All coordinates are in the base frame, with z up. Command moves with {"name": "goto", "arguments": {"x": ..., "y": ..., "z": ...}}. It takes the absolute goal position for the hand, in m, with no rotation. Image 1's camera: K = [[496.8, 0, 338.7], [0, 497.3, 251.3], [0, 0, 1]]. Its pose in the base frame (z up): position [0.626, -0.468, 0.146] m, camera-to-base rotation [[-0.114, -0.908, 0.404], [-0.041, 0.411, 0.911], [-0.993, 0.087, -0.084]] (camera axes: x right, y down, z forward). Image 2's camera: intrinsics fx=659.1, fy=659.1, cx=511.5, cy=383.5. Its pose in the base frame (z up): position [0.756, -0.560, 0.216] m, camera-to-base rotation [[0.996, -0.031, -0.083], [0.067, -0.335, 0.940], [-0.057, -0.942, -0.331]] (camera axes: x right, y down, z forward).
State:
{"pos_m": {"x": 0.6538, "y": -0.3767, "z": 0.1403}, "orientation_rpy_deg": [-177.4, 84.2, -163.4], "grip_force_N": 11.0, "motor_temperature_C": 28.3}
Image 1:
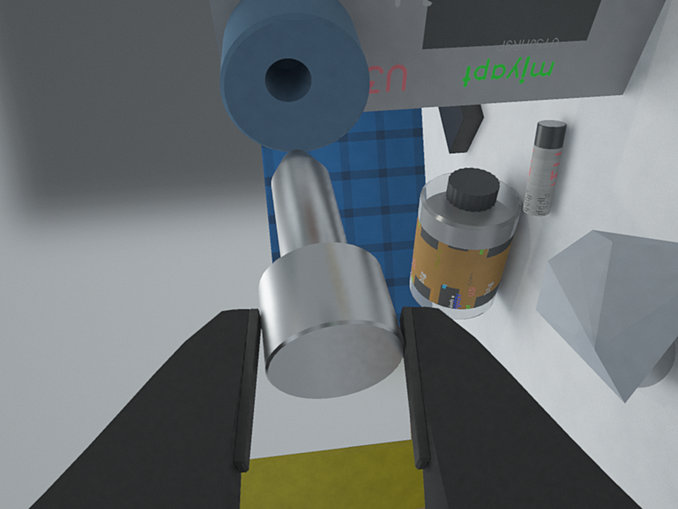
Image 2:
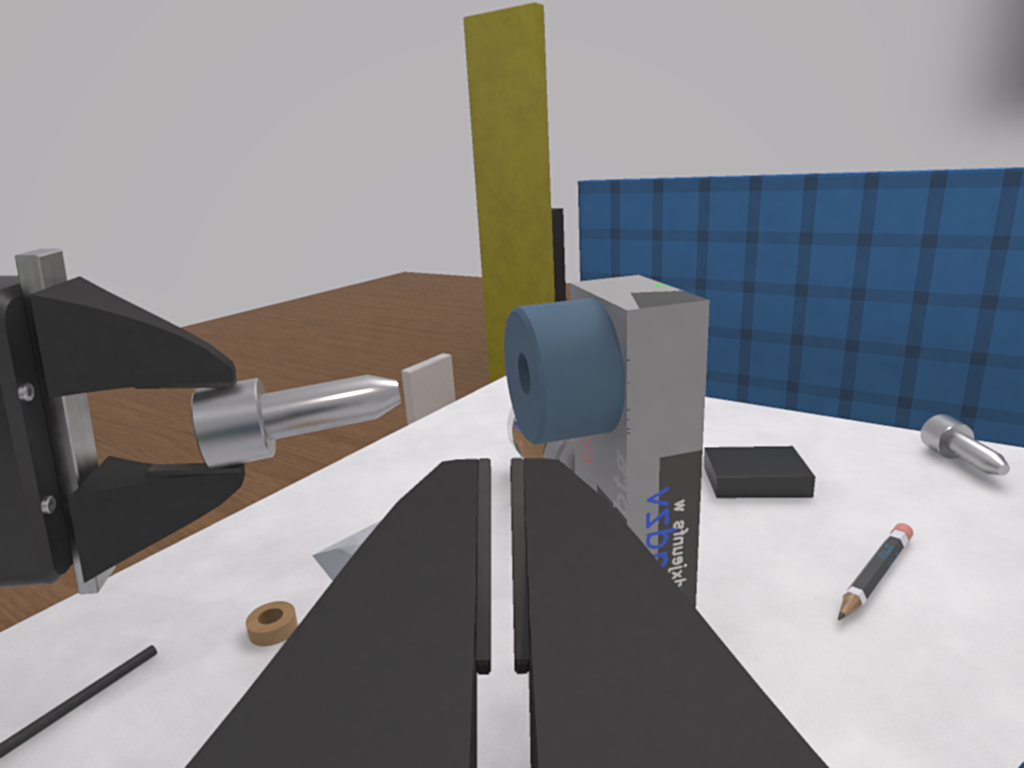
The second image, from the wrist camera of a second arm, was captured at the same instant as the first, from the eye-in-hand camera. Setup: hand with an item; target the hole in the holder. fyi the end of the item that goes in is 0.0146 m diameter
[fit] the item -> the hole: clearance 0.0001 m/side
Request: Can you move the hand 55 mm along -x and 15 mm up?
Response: {"name": "goto", "arguments": {"x": 0.5988, "y": -0.3767, "z": 0.1553}}

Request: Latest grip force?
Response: 11.0 N
